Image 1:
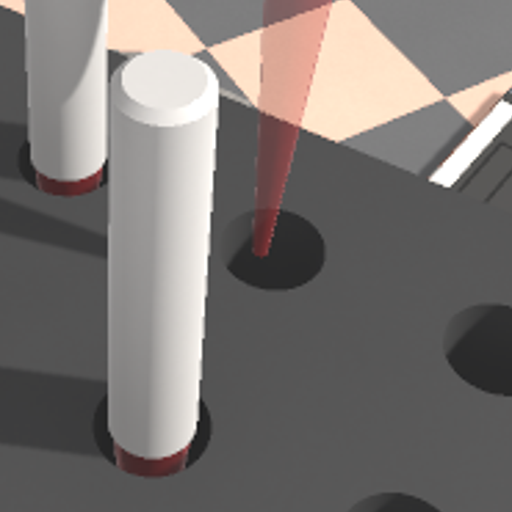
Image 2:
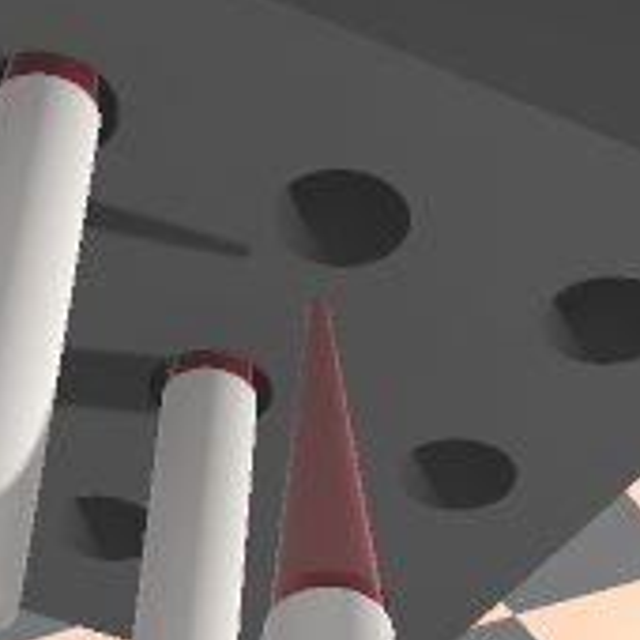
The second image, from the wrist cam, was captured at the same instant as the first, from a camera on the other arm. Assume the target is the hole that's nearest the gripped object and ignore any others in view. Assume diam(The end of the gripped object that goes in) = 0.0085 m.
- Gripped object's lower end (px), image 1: (259, 252)
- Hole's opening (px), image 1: (272, 248)
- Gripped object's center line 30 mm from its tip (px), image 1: (294, 18)
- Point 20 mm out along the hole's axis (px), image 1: (284, 128)
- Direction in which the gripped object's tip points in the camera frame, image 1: [-0.10, 0.90, 0.43]
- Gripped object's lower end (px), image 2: (317, 304)
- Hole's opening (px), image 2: (340, 219)
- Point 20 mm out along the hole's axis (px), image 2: (331, 394)
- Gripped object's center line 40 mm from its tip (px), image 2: (327, 615)
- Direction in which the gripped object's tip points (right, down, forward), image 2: [0.02, -0.60, 0.80]
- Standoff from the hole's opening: 5.5 mm
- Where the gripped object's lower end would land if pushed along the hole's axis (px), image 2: (320, 259)
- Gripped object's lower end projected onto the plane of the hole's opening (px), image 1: (256, 283)
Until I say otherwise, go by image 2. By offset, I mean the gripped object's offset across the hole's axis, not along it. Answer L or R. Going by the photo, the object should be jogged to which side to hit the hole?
R
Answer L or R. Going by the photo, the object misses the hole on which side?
L
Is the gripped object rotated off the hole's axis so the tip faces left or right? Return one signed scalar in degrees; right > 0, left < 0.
-3
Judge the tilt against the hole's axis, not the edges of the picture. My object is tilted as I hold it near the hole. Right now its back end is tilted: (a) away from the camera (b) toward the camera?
b
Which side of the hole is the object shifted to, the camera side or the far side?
The far side, 5.4 mm.
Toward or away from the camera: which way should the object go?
Toward the camera
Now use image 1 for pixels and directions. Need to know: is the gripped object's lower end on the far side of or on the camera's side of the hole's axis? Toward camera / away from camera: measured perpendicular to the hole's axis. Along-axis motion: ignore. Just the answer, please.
Camera's side
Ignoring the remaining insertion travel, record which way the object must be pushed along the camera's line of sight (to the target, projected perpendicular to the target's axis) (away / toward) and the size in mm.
Away, 5.5 mm
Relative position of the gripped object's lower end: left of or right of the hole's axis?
Left
